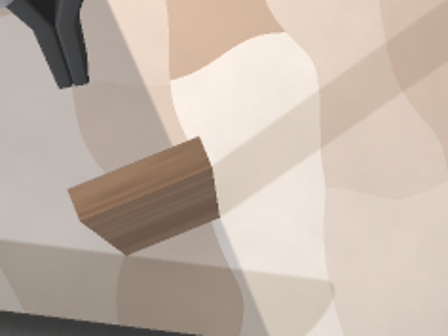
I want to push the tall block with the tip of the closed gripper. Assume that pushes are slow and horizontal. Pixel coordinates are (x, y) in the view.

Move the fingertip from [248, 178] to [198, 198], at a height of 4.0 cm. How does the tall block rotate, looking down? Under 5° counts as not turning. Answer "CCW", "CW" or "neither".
neither
